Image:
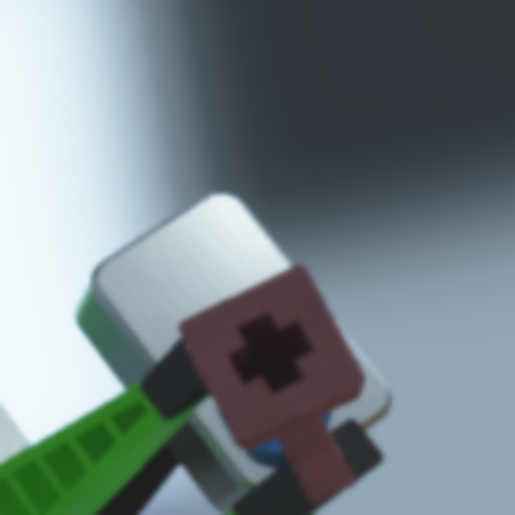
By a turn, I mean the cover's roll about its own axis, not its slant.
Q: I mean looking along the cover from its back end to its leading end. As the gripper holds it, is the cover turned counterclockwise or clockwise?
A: Counterclockwise
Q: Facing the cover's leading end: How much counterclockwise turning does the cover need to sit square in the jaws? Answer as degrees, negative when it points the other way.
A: +9.7
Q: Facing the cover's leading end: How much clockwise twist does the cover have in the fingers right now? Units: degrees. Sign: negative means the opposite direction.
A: +9.7
